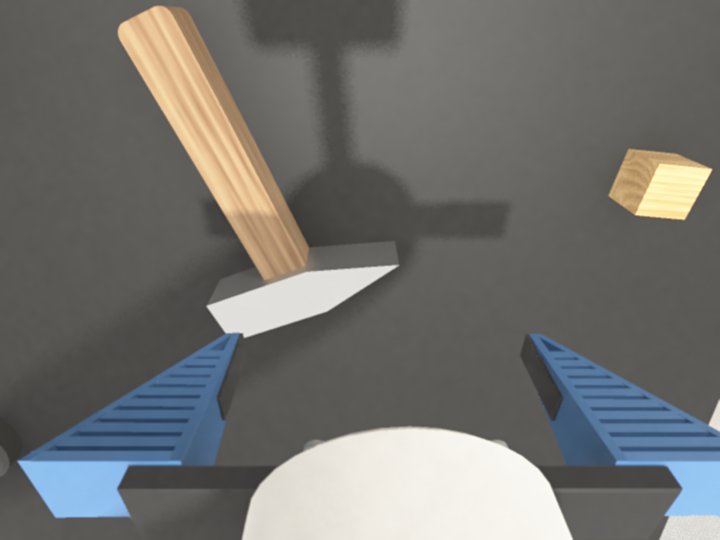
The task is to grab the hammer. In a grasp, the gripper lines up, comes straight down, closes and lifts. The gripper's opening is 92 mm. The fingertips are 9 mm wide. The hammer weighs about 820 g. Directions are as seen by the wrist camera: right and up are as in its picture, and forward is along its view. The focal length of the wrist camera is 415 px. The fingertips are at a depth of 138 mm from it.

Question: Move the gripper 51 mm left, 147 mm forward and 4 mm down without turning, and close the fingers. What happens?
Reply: A finger hits the hammer on the way in.

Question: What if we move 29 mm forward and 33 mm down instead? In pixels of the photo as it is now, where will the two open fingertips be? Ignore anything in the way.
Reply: (265, 414) and (494, 414)

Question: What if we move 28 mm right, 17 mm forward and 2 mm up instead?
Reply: (333, 329) and (578, 330)

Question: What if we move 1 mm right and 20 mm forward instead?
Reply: (263, 334) and (505, 335)

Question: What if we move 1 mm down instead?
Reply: (245, 346) and (522, 347)

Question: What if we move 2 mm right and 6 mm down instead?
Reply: (252, 362) and (529, 363)

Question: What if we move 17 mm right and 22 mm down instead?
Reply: (296, 410) and (573, 410)

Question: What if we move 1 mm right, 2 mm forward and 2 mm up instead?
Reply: (249, 337) and (523, 338)

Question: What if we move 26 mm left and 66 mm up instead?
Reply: (167, 145) and (445, 147)
